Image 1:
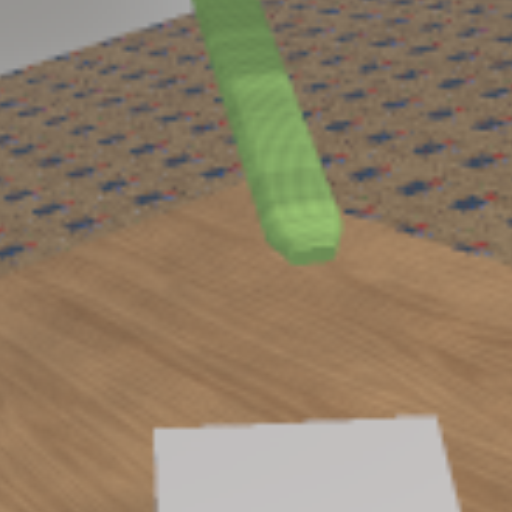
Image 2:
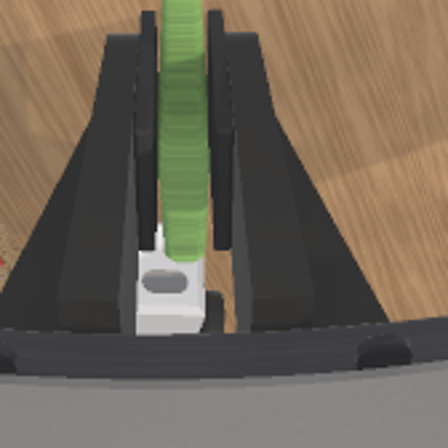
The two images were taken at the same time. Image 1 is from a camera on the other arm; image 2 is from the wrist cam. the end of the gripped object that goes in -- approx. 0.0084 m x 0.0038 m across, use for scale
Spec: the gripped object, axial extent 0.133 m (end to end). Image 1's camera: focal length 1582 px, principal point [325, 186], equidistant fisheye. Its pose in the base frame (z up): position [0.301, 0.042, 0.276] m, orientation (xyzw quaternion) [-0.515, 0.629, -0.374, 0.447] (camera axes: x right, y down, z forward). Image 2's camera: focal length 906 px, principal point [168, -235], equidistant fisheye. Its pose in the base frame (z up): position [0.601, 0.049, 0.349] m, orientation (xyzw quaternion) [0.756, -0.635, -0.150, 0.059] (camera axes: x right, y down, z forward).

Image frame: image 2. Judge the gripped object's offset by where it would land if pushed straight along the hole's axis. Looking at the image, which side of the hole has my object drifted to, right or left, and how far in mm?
Right, 2.9 mm
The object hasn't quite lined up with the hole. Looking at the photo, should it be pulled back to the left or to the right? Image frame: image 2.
It should be pulled back to the left.
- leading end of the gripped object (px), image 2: [185, 257]
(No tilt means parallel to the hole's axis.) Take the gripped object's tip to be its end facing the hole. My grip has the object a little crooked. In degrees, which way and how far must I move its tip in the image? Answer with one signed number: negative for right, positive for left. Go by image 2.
5.5°
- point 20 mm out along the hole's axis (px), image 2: [173, 247]
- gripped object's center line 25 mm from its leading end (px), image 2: [184, 212]
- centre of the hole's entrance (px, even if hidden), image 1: [324, 470]
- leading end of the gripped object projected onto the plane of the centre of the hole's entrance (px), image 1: [344, 429]
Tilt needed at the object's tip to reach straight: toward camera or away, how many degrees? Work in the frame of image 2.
Toward, 6.0°
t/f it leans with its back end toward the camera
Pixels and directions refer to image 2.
true
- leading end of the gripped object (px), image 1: [312, 255]
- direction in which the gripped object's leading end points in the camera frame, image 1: [0.23, 0.62, -0.75]
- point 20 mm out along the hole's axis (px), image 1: [301, 333]
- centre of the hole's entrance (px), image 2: [165, 281]
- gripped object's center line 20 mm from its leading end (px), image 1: [272, 139]
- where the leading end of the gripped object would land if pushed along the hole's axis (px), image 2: [172, 301]
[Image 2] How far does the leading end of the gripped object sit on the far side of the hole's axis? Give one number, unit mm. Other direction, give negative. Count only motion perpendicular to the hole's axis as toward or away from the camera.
-4.7
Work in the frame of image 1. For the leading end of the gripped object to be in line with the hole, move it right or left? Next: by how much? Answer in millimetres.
2.5 mm left
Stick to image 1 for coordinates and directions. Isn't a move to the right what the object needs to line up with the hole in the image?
No
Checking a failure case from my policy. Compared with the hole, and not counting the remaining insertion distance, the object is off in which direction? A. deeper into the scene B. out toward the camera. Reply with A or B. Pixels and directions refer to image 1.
B
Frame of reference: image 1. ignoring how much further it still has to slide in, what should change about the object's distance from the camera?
make it farther
